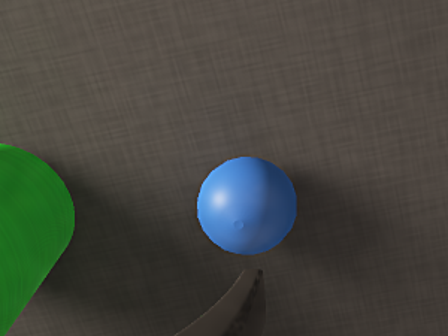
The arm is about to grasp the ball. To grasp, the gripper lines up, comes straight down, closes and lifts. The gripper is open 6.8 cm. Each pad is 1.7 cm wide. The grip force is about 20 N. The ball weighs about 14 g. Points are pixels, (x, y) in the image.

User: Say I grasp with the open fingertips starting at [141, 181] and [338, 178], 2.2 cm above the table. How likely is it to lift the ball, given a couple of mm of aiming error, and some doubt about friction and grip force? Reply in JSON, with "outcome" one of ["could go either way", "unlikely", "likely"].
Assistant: {"outcome": "could go either way"}
